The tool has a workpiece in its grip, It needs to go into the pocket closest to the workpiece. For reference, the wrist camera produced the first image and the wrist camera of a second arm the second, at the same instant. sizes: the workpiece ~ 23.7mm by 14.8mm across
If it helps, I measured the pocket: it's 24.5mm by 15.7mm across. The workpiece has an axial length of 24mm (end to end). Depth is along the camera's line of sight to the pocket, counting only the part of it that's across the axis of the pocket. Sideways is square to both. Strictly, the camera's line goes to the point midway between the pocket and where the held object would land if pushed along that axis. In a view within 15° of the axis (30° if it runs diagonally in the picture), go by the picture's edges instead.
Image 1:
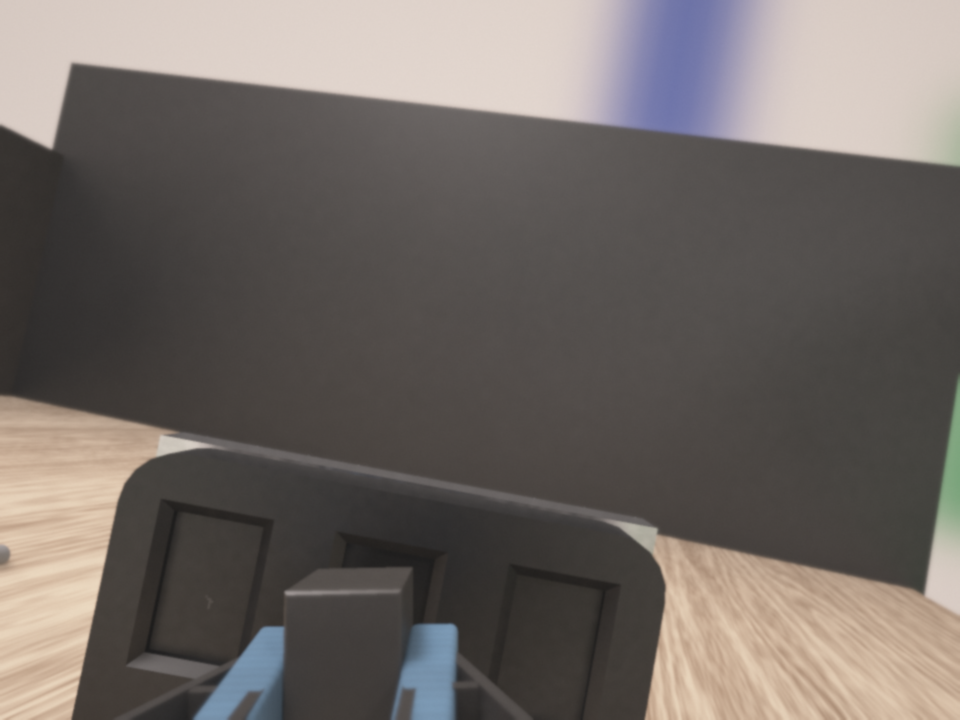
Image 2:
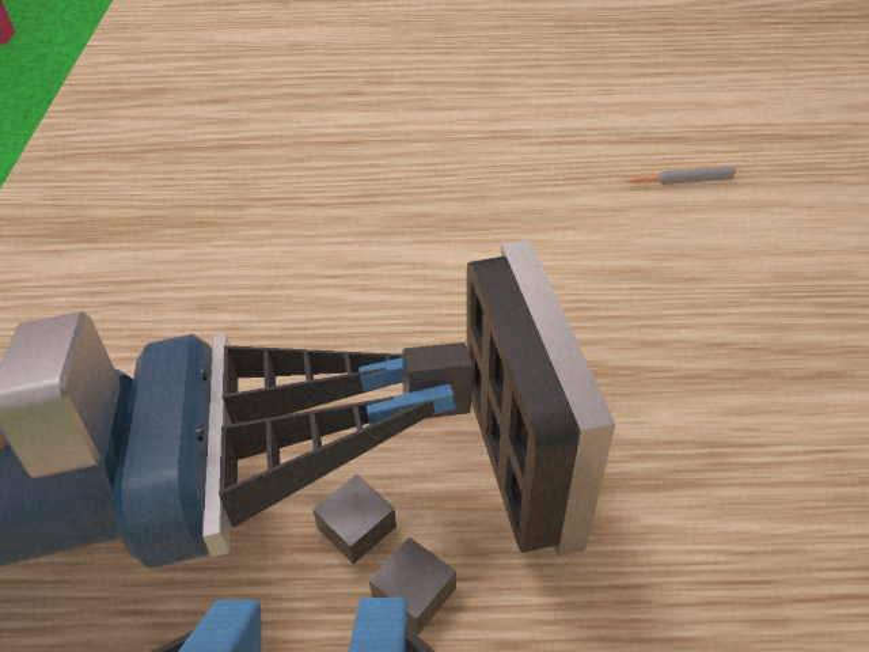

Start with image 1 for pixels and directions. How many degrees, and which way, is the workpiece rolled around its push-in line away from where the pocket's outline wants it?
11° counterclockwise.
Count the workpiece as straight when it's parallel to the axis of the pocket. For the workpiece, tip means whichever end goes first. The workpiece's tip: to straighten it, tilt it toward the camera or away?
Toward, by 5°.
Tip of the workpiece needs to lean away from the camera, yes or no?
No
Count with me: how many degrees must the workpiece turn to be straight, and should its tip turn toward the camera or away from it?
5 degrees, toward the camera.
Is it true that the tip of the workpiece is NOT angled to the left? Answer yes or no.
yes
